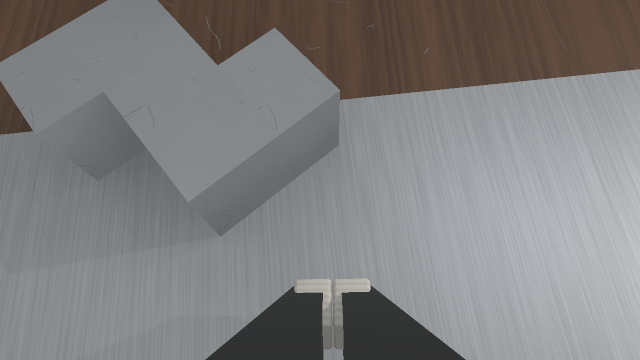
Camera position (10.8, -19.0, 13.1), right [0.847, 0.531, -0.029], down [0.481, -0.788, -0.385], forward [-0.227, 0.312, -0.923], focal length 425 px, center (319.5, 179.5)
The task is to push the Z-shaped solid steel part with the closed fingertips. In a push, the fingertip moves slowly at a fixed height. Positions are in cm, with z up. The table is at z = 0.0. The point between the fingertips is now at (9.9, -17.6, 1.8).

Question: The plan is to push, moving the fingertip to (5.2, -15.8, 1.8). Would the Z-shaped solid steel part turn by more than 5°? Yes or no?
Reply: No
